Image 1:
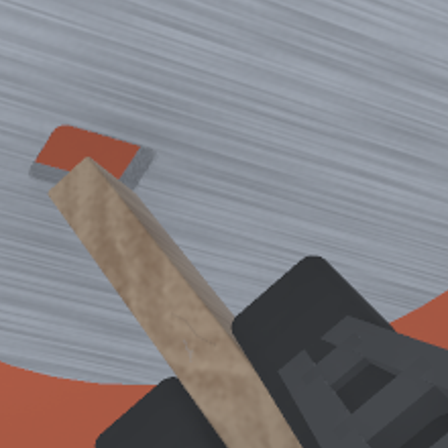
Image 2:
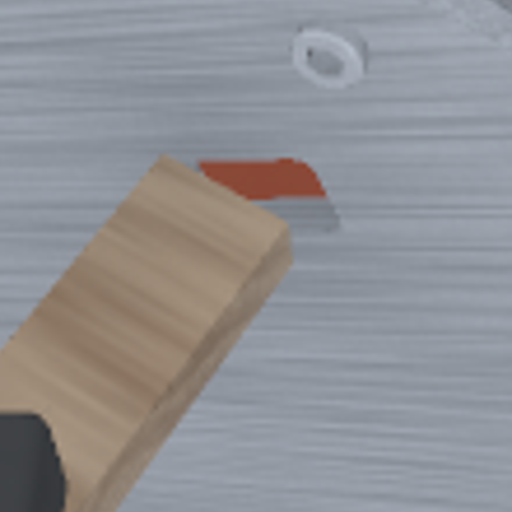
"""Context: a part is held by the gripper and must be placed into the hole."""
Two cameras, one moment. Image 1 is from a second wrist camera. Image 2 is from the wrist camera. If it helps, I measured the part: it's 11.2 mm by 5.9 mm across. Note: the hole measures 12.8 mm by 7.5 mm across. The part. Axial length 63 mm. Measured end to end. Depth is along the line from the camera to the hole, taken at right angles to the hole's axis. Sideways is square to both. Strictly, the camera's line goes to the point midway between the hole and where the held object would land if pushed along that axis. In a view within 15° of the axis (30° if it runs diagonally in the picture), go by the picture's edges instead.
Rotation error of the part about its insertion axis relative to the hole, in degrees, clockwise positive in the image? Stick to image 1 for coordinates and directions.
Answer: +24
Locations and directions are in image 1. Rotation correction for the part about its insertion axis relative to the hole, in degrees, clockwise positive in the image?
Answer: -24
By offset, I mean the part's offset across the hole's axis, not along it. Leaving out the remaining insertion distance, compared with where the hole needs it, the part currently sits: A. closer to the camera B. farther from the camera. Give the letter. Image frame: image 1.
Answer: B
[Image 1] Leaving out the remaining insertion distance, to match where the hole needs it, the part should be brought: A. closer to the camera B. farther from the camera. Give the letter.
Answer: A
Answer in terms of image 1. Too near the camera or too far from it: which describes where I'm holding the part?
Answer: Too far from it.
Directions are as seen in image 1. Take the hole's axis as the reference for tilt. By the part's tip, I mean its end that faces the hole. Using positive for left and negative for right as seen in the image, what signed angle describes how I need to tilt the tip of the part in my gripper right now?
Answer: -10°
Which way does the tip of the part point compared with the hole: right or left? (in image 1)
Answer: Left
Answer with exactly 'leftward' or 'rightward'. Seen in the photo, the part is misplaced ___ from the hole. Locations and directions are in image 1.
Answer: leftward
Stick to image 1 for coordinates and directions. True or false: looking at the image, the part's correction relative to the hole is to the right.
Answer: True
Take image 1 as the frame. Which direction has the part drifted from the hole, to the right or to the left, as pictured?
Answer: It has drifted to the left.
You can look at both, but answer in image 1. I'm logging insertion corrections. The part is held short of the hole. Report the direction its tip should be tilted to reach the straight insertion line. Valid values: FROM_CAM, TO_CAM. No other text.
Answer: FROM_CAM
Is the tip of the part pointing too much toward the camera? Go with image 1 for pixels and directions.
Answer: Yes
